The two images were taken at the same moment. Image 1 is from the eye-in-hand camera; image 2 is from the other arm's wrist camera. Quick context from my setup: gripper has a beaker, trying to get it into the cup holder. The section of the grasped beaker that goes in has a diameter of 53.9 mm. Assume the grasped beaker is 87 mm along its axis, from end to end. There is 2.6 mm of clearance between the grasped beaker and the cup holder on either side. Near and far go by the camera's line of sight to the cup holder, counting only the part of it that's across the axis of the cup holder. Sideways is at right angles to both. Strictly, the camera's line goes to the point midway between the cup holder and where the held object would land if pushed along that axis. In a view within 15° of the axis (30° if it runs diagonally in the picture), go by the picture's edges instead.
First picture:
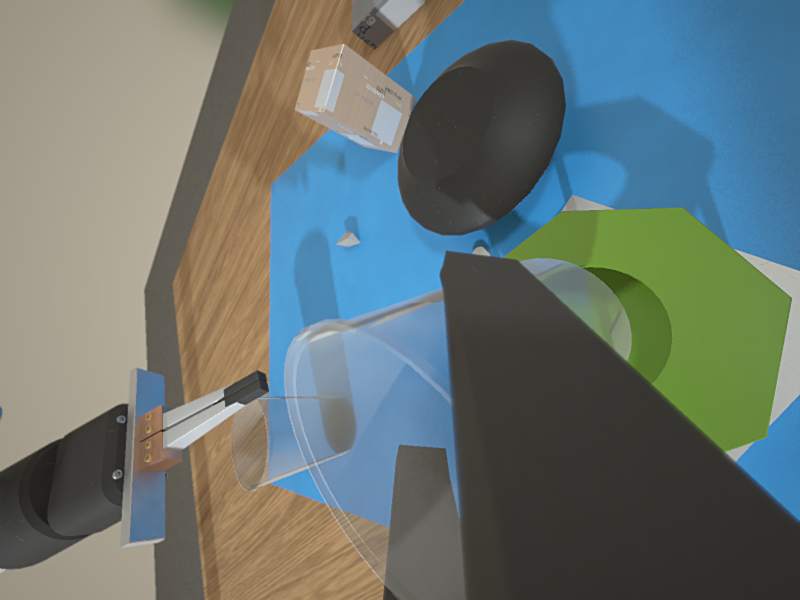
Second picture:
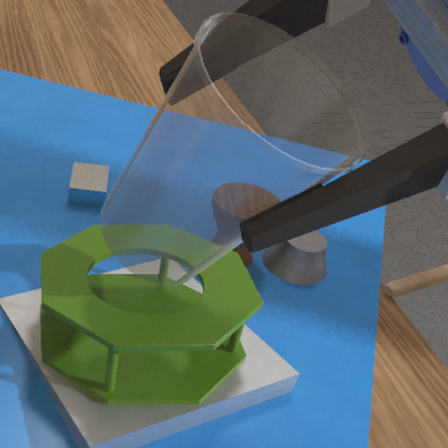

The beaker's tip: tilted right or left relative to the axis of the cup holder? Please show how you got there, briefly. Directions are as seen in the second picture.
Tip at [151, 236]
50 mm back along its center line: [218, 162]
If it were straight, that would be at [167, 128]
The difference has a component of 54.7 px right
At about 2.54 px/mm, that's 54.7 / 2.54 = 21.5 mm
Its rear end leans asin(21.5 / 50) = 25° that way, so its tip points left
=> left
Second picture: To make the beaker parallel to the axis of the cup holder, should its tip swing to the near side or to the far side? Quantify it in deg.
near side, 16°
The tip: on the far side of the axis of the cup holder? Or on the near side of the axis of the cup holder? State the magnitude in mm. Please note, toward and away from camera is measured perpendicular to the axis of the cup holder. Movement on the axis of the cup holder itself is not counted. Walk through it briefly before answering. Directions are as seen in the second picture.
The second picture: tip at [151, 236], cup holder at [144, 279]
The first picture: tip at [545, 328], cup holder at [582, 332]
Let g be the gap along the axis, d the offset away from the second picture's camera, and s the offset to the right in the second picture
s ≈ 0.2 mm
In the second picture it looks 20.1 mm out along the axis: 0.83 g + 0.56 d = 20.1
In the first picture it looks 11.2 mm out along the axis: 0.26 g - 0.64 d - 0.72 s = 11.2
Solving: g = 28.4 mm, d = -6.2 mm
=> near side, 6.2 mm
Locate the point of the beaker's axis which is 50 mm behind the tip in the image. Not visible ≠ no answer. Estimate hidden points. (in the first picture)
[474, 395]
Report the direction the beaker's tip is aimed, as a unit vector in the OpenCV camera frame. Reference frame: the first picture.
[0.69, -0.31, 0.66]
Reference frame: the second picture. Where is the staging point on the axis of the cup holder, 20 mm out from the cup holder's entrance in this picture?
[150, 244]
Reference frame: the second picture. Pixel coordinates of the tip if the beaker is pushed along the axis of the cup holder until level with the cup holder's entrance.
[144, 285]
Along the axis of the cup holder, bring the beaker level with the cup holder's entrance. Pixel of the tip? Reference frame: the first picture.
[567, 337]
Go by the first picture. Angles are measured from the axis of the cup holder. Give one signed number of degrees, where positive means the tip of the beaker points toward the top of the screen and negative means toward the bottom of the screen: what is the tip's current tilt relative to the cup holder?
29
